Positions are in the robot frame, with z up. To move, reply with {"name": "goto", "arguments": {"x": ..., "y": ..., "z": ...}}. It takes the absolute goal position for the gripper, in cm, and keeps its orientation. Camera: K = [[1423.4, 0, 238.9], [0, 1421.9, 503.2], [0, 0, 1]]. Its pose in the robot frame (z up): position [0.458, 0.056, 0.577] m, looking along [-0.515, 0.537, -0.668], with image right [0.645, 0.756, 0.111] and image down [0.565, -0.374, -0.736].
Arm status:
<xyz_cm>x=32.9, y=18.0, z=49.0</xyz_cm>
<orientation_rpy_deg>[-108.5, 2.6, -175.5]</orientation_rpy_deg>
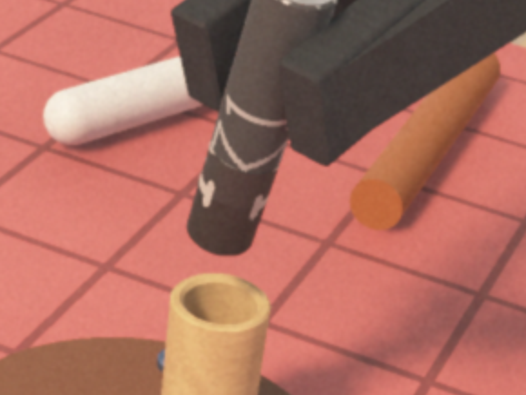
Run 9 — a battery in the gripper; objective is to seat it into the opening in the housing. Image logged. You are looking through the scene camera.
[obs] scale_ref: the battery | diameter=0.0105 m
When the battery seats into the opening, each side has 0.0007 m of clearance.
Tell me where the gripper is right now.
x=32.9, y=18.0, z=49.0
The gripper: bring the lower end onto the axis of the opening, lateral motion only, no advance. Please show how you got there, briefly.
Now at x=32.9, y=18.0, z=49.0
Move by x=0.0, y=0.2, z=0.0
x: 32.9 + 0.0 = 32.9
y: 18.0 + 0.2 = 18.2
z: 49.0 + 0.0 = 49.0
So: {"name": "goto", "arguments": {"x": 32.9, "y": 18.2, "z": 49.0}}
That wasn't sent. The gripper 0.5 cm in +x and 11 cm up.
{"name": "goto", "arguments": {"x": 33.4, "y": 18.0, "z": 60.0}}
